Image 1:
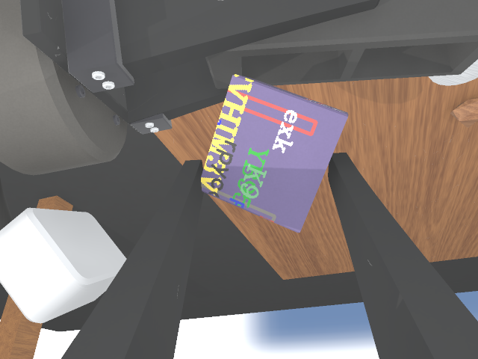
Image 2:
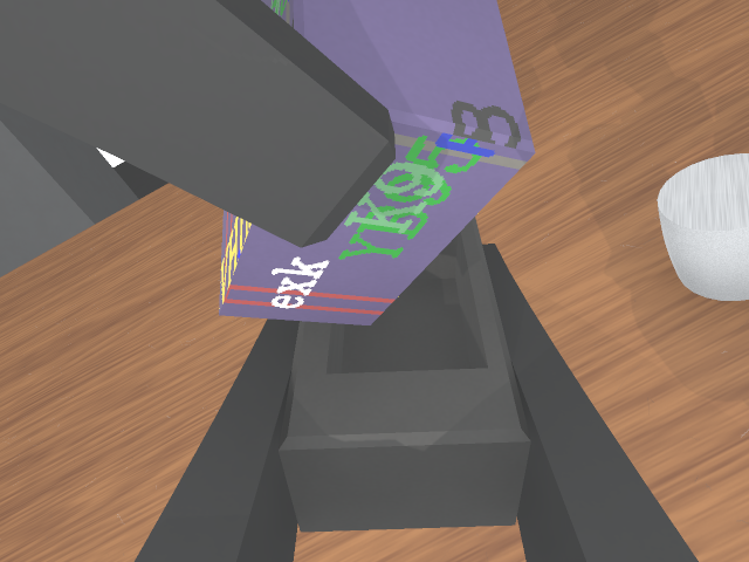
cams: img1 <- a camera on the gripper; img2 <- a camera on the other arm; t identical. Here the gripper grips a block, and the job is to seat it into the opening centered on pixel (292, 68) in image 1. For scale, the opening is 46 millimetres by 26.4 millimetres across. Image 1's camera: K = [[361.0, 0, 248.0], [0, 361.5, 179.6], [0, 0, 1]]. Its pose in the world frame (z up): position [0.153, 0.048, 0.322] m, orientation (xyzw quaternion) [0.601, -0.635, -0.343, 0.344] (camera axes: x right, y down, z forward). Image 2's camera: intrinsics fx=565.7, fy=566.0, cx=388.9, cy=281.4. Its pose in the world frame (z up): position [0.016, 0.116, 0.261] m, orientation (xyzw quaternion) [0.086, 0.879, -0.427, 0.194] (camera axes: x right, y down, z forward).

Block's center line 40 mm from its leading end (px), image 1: [259, 189]
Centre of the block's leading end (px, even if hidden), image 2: [294, 205]
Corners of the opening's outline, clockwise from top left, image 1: [237, 56], [352, 49], [340, 79], [242, 84]
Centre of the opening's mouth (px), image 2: [402, 283]
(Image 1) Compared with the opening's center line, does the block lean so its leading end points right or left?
Right
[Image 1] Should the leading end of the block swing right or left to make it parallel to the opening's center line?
Left
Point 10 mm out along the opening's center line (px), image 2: [401, 240]
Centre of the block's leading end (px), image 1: [294, 94]
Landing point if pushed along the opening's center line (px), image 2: [309, 292]
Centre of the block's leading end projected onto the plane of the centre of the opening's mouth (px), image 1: [291, 47]
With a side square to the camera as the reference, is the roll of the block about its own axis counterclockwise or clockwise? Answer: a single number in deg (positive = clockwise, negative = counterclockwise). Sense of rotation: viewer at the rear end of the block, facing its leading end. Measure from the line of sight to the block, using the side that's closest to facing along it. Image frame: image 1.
-8.4
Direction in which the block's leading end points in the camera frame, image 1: [0.32, -0.90, -0.28]
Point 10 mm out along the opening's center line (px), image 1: [294, 90]
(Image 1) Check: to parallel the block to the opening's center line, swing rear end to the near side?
Yes
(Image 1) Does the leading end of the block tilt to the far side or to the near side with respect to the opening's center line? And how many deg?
Near side, 24.3°
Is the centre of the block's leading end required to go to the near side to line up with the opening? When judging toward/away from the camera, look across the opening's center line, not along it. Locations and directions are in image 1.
No
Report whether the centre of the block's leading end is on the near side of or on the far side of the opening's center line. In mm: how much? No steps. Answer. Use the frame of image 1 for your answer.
Near side, 18.2 mm
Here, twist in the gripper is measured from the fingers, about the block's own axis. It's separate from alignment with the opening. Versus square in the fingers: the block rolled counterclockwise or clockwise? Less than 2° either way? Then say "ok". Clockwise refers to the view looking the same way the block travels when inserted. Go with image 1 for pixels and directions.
Counterclockwise
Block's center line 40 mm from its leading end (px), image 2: [381, 14]
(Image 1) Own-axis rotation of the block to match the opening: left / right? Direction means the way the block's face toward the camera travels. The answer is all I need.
Right
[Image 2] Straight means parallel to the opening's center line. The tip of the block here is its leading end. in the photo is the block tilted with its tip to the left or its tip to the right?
left
